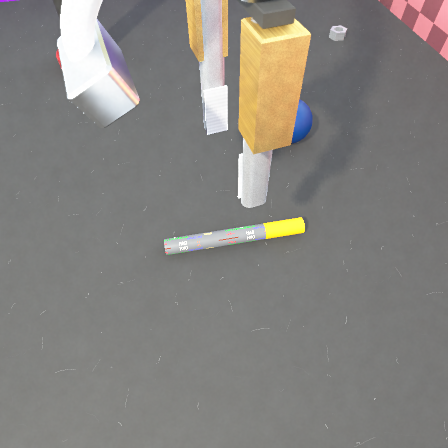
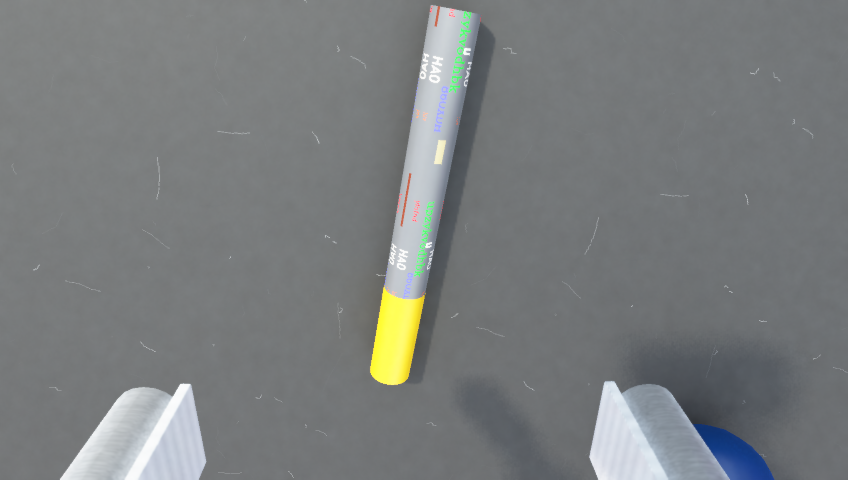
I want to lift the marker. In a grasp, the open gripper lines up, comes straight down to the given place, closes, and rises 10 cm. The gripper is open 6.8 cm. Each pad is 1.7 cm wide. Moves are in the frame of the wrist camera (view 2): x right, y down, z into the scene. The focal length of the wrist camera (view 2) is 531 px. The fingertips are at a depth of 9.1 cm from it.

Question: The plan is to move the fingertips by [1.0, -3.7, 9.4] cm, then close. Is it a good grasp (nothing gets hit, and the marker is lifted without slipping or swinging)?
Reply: No

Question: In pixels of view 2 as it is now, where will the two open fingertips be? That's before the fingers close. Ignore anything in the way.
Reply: [343, 223] and [538, 224]

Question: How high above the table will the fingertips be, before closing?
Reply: 1.6 cm

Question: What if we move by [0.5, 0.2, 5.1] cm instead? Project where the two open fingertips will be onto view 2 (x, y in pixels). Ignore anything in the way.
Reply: [299, 365] and [553, 364]

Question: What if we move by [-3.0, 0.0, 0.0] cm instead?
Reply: [19, 422] and [423, 419]

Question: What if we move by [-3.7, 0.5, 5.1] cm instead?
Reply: [143, 376] and [399, 375]

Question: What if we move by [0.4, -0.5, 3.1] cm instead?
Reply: [276, 355] and [572, 353]

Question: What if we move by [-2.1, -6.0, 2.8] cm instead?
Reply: [157, 111] and [462, 115]
